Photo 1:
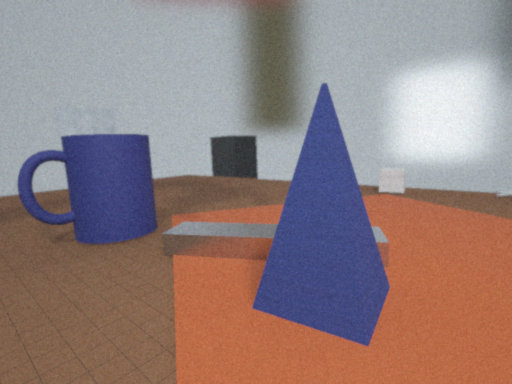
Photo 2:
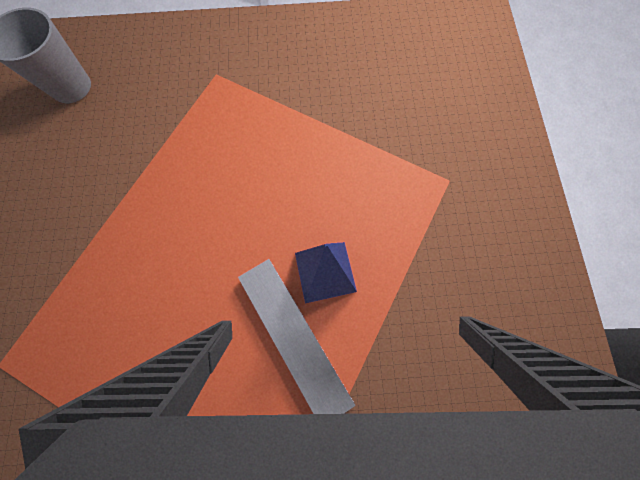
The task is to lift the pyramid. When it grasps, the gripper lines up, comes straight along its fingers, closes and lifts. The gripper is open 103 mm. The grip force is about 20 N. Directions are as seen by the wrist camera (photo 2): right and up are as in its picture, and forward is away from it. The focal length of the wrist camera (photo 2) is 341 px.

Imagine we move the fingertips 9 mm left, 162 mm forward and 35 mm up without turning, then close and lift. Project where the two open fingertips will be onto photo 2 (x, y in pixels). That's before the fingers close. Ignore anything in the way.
(267, 246) and (377, 244)

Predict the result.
It's held firmly, and lifts cleanly.

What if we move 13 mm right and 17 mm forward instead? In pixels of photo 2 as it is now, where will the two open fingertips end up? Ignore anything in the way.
(267, 320) and (471, 316)

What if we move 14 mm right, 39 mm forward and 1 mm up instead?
(273, 309) and (454, 306)

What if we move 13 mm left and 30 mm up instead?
(203, 262) and (430, 258)

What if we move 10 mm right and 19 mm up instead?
(254, 287) and (481, 283)

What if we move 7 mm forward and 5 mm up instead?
(235, 314) and (453, 310)

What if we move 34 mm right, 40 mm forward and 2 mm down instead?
(309, 314) and (489, 310)

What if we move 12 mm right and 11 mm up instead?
(259, 304) and (485, 300)

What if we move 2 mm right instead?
(237, 329) and (464, 325)
